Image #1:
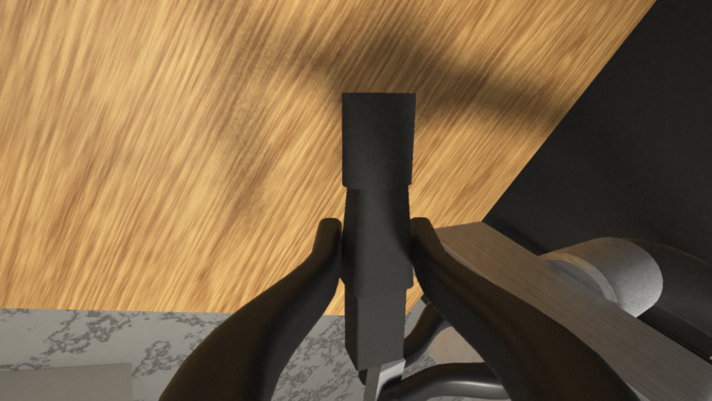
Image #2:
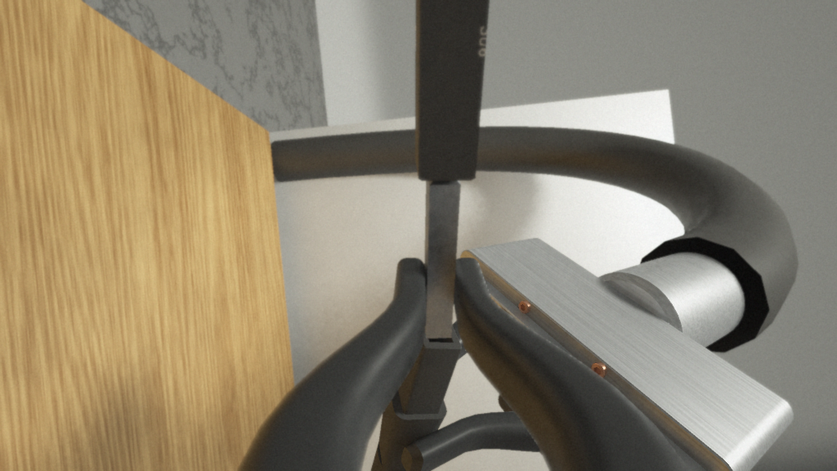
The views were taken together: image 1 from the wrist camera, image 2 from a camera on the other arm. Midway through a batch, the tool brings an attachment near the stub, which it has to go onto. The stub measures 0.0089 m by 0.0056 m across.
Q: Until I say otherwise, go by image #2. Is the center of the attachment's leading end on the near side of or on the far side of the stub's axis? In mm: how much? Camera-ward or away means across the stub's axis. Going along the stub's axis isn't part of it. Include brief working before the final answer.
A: Image #2: leading end at (436, 329), stub at (436, 328)
Image #1: leading end at (373, 352), stub at (388, 355)
Let g be the gap along the axis, d the offset away from image #2's camera, and s the offset to the right in image #2
s ≈ 0.0 mm
In image #2 it looks 0.0 mm out along the axis: 0.75 g - 0.66 d = 0.0
In image #1 it looks -4.0 mm across the axis (right is positive): -0.64 d + 0.76 s = -4.0
Solving: g = 5.5 mm, d = 6.2 mm
So: 6.2 mm to the far side

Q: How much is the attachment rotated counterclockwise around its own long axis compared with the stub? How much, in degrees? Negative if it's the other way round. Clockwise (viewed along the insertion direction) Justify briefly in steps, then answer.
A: Across its leading end, its midline runs from (417, 328) to (455, 329)
Matched to the stub, that would run from (417, 326) to (455, 332)
So it's rolled about 9° clockwise
So: -9

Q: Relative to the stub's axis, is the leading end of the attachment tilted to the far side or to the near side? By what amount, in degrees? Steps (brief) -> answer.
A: Leading end at (436, 329)
50 mm back along its center line: (396, 458)
If it were straight, that would be at (431, 453)
The difference has a component of 10.3 px to the near side
At about 3.13 px/mm, that's 10.3 / 3.13 = 3.3 mm
Its rear end leans asin(3.3 / 50) = 4° that way, so its leading end points to the far side
So: 4° to the far side

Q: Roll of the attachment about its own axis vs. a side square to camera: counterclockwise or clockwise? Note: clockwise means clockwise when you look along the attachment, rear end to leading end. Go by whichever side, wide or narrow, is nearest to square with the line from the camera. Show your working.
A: Across its leading end, its midline runs from (417, 328) to (455, 329)
Square to the camera, that would run from (417, 322) to (455, 335)
So it's rolled about 26° clockwise
So: clockwise

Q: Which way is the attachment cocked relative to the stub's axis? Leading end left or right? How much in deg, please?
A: 12° right

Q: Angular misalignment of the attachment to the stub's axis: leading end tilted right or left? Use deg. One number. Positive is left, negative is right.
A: -12

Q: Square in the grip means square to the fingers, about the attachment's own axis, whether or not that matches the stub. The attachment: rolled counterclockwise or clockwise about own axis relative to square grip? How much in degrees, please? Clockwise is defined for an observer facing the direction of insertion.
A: 21° counterclockwise

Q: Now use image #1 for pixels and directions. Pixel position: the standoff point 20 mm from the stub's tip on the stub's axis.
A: (397, 305)

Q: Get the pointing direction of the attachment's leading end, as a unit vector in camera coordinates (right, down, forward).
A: [-0.01, 0.96, 0.29]

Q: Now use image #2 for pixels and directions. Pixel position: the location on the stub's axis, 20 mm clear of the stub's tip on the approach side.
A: (434, 389)

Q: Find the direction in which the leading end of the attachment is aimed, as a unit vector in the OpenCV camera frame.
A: [0.23, -0.88, -0.42]

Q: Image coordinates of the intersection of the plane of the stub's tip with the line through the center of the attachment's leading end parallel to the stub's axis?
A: (437, 311)

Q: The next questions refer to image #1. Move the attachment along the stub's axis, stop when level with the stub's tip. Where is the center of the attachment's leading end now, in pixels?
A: (371, 366)

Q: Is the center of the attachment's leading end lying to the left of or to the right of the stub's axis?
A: left
